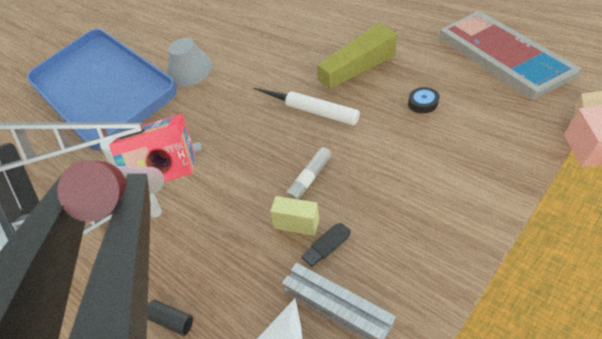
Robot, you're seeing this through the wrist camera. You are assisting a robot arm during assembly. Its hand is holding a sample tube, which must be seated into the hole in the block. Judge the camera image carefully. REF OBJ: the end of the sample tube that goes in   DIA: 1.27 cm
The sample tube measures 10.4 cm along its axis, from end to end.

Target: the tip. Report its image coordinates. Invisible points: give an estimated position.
[151, 180]

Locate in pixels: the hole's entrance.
[158, 162]

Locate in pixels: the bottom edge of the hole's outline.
[158, 175]

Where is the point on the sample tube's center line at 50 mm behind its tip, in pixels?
[131, 183]

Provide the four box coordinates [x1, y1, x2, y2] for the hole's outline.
[145, 149, 171, 174]

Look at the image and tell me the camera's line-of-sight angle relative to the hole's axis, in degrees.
14.8 degrees

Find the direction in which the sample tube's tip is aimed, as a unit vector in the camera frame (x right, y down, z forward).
[0.01, -0.07, 1.00]

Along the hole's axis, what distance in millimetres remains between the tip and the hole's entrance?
Can't tell exactly from nearly end-on: probably 27 to 54 mm. A look from the side would help.

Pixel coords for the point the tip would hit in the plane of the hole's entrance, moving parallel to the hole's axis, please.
[161, 159]

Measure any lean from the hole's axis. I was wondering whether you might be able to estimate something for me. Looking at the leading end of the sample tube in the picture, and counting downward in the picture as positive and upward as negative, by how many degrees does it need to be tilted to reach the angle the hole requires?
-14.1°

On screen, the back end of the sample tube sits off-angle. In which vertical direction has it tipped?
Up

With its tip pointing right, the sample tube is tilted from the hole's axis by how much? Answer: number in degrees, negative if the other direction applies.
+0.8

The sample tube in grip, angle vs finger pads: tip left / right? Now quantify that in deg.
Right, 0.8 degrees

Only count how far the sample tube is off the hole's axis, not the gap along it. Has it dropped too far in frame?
No
